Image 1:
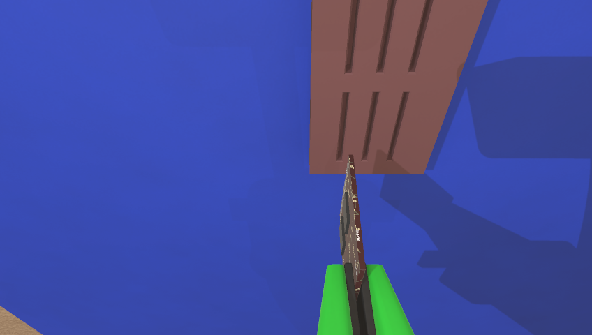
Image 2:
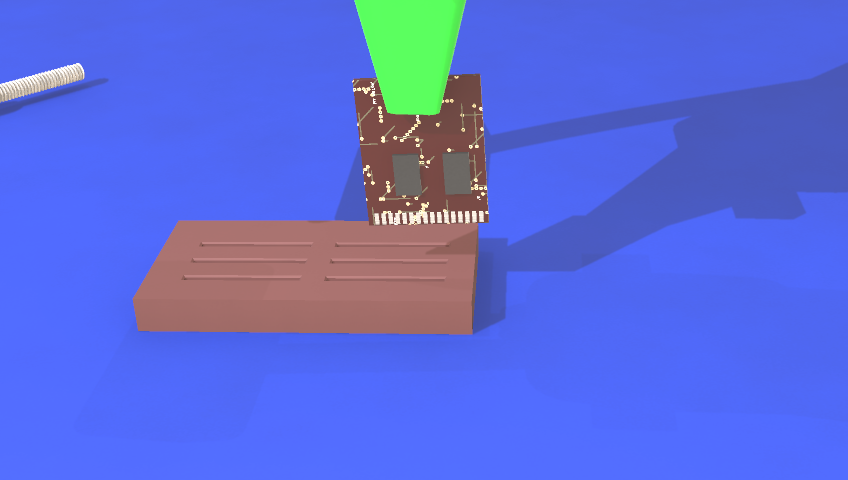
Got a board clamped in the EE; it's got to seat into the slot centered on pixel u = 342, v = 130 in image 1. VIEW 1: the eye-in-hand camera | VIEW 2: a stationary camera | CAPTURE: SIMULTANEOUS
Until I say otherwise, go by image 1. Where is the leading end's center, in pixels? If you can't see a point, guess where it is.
(345, 186)

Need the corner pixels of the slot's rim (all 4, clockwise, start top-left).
(343, 93), (349, 93), (341, 160), (337, 160)

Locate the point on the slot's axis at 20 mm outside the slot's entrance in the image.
(347, 167)

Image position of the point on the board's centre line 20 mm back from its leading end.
(349, 229)

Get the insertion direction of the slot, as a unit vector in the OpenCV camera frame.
[0.02, -0.73, 0.69]

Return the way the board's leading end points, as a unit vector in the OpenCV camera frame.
[0.05, -0.70, 0.71]

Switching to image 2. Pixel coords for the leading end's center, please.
(428, 223)

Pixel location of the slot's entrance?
(385, 278)

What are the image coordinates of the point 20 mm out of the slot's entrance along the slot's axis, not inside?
(381, 217)

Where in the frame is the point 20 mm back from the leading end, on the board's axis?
(423, 160)

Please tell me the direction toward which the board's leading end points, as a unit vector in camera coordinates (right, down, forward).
[0.08, 0.87, 0.48]

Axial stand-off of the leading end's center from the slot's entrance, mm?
17.9 mm

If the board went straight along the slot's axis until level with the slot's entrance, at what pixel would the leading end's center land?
(431, 277)

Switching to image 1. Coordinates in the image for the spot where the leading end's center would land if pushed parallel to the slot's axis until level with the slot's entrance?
(342, 154)

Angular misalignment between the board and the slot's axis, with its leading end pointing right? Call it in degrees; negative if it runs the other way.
1

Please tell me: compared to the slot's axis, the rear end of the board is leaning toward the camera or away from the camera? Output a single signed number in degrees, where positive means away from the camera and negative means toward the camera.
-3

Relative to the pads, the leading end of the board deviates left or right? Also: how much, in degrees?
3° right

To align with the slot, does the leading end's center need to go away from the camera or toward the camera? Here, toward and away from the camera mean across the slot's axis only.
toward

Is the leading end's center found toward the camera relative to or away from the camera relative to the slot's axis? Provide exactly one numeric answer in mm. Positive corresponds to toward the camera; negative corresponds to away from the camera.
-13.4

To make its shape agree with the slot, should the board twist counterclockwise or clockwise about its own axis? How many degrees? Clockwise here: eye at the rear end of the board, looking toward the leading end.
1° counterclockwise
